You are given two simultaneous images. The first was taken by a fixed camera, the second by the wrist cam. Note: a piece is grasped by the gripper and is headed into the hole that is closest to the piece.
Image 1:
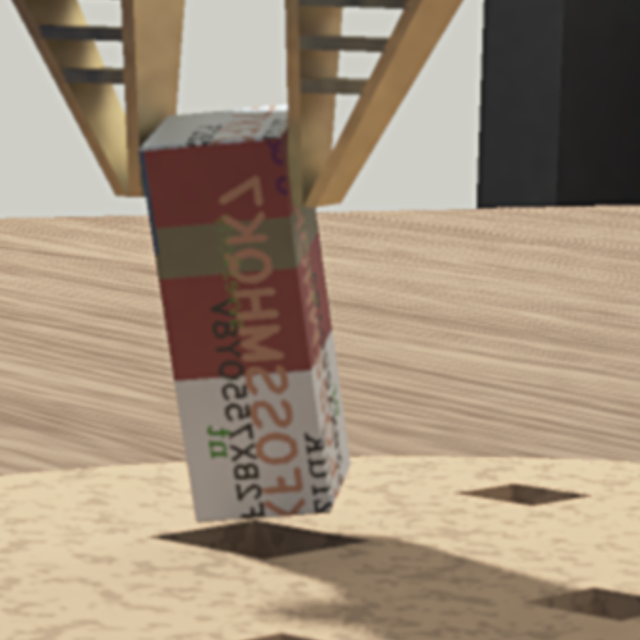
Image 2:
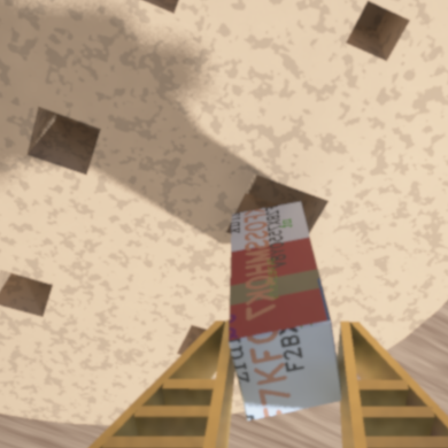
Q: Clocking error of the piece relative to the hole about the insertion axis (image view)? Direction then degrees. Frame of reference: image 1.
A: CCW 32 deg

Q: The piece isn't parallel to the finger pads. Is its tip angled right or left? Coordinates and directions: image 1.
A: right

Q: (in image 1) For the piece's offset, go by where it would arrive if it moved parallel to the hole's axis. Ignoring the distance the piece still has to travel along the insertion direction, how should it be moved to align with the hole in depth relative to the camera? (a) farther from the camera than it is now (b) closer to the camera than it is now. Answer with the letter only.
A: b

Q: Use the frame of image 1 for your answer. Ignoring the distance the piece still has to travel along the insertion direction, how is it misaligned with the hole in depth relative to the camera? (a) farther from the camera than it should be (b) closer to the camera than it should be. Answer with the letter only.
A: a

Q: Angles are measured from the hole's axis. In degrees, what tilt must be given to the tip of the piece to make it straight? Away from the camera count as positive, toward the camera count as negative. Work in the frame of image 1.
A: -10°

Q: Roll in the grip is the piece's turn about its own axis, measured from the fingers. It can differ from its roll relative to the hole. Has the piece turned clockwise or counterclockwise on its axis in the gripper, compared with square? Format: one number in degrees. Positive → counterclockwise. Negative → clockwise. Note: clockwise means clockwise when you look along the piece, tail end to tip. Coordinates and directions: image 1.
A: 10

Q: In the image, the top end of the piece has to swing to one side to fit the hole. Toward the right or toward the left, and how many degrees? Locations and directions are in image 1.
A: Toward the right, 9°
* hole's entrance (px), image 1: (260, 538)
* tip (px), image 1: (275, 495)
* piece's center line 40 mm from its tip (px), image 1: (227, 170)
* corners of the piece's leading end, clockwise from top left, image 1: (221, 477), (351, 467), (331, 514), (195, 524)
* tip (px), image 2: (272, 237)
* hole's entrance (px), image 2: (276, 216)
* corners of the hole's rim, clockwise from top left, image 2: (254, 173), (329, 200), (296, 255), (225, 232)
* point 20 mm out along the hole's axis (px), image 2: (273, 275)
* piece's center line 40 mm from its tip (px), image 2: (285, 350)
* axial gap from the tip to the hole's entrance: 5.0 mm
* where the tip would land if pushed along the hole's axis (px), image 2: (272, 224)
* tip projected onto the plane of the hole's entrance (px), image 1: (273, 536)

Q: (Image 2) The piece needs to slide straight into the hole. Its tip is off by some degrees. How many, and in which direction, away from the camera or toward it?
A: 13 degrees, away from the camera.

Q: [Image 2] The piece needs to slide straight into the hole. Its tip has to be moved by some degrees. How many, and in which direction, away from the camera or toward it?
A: 13 degrees, toward the camera.

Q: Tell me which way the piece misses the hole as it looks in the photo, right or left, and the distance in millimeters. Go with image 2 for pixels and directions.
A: Left, 0.8 millimeters

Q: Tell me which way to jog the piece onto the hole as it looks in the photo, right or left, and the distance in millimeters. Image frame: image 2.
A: Right, 0.8 millimeters
